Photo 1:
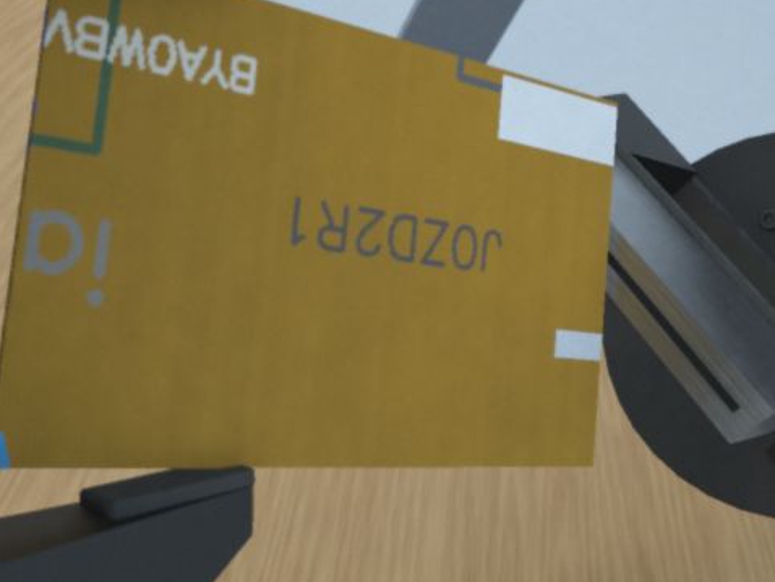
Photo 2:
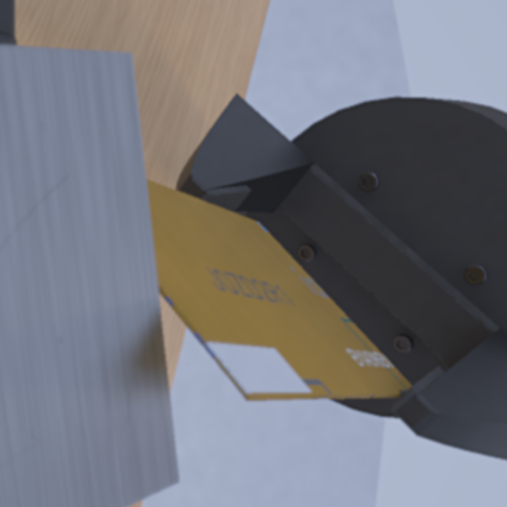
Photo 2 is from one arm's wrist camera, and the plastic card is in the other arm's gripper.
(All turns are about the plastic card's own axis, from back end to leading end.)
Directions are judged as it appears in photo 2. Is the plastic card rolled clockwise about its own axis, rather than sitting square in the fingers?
yes
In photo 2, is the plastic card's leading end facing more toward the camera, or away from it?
toward
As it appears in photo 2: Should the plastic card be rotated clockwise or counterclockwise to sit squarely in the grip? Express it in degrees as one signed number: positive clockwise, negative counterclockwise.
-2
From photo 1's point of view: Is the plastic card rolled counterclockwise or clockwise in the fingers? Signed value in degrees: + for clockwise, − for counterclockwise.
-2
